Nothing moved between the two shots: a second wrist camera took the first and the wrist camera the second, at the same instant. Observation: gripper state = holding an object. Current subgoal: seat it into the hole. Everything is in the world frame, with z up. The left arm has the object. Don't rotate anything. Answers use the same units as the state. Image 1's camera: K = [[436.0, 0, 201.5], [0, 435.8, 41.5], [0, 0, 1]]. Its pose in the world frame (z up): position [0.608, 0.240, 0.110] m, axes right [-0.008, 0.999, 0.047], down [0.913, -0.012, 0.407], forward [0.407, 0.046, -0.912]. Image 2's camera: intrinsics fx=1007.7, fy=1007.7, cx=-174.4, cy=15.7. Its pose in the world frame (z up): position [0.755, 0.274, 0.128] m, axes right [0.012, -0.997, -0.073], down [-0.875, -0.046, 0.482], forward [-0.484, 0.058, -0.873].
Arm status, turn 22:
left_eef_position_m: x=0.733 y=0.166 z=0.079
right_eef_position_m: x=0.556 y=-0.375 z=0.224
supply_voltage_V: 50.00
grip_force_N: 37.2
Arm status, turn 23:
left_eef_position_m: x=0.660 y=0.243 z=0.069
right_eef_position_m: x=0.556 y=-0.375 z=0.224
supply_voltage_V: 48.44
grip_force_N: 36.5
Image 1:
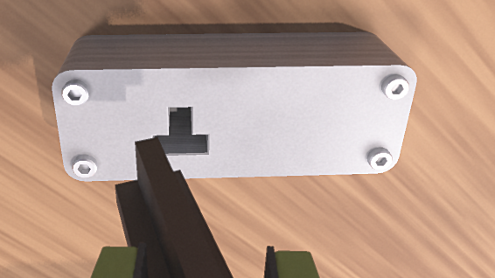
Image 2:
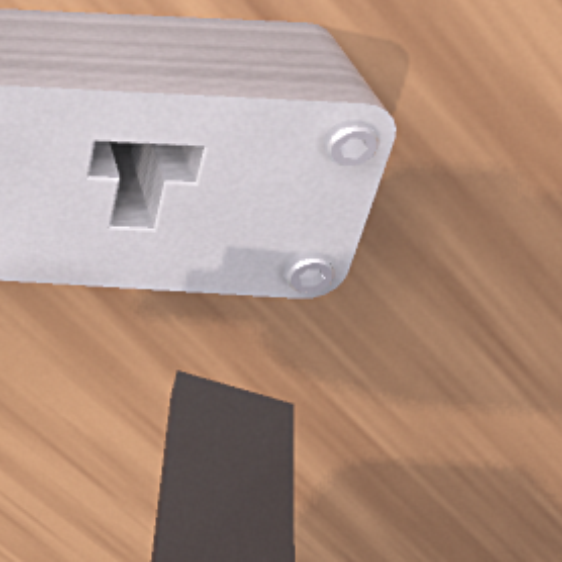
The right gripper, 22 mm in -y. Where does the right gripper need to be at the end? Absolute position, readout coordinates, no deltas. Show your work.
Now at x=0.556 y=-0.375 z=0.224
Move by x=0.000 y=-0.022 z=0.000
x: 0.556 + 0.000 = 0.556
y: -0.375 - 0.022 = -0.397
z: 0.224 + 0.000 = 0.224
Answer: x=0.556 y=-0.397 z=0.224

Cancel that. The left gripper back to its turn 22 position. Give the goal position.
x=0.733 y=0.166 z=0.079

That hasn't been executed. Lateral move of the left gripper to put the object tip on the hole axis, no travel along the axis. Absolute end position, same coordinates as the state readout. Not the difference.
x=0.672 y=0.249 z=0.069
